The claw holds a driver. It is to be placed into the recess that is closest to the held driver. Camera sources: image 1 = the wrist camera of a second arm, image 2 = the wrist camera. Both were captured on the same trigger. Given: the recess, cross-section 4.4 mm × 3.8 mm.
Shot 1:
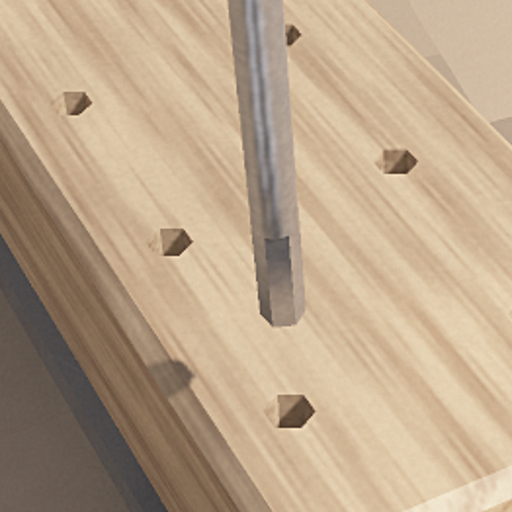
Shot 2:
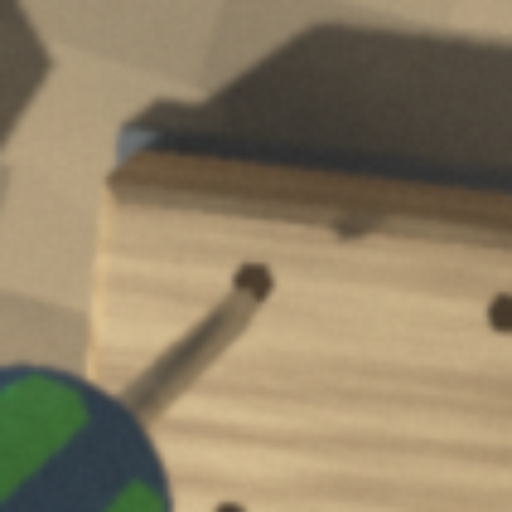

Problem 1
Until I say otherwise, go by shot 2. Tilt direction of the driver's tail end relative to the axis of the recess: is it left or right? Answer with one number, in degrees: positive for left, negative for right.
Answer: 2.4
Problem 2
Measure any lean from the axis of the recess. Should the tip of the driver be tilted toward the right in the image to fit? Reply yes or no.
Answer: no
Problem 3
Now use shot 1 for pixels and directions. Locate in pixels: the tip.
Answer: [283, 313]
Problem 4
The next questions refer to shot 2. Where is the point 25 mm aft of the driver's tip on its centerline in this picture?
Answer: [190, 355]
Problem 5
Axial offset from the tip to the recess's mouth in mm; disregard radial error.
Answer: 10.9 mm
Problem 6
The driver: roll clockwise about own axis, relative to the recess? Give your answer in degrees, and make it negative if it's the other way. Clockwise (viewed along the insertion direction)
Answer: -7.4
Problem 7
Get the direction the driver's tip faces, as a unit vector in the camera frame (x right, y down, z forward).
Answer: [0.04, -0.27, 0.96]
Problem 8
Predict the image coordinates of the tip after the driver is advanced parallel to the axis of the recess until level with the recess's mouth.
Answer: [255, 283]
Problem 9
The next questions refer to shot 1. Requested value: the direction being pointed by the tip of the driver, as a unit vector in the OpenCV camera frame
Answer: [0.06, 0.64, 0.76]
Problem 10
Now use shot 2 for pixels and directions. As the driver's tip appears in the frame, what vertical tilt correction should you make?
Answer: Tip tilted up
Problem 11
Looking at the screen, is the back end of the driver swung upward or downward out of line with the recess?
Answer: upward
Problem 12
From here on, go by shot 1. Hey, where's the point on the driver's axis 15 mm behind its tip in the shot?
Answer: [270, 171]
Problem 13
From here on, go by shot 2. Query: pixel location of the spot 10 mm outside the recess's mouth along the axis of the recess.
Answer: [240, 304]
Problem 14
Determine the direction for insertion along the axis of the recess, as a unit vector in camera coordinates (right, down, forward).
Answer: [0.00, -0.32, 0.95]
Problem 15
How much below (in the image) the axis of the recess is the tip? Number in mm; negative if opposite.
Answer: 0.1
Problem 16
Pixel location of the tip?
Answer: [241, 307]
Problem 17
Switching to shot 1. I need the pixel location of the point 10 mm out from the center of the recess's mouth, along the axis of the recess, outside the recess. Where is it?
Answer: [284, 324]
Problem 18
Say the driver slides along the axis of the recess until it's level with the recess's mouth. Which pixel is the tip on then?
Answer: [288, 408]
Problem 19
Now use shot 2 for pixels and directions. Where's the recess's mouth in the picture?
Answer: [253, 282]
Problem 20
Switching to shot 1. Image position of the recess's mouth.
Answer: [289, 411]
